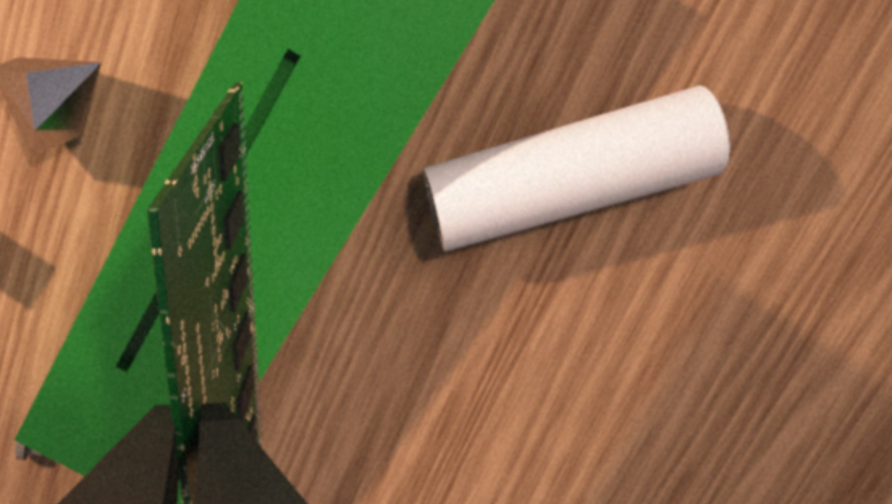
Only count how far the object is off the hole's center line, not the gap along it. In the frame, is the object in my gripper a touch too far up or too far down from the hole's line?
down
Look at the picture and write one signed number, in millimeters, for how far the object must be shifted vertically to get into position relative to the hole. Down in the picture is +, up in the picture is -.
-7.5 mm
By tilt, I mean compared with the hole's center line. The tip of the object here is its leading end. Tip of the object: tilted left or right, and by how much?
Right by 7°
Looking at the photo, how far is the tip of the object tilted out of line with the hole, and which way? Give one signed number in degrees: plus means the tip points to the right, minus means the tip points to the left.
7°
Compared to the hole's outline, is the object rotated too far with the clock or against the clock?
against
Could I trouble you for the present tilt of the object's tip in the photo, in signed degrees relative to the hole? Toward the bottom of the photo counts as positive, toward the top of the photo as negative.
-12°
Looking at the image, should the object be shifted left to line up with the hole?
Yes
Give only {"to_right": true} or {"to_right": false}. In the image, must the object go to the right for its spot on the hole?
{"to_right": false}
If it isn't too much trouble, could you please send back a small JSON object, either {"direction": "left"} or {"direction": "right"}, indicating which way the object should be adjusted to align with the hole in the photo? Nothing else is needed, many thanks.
{"direction": "left"}
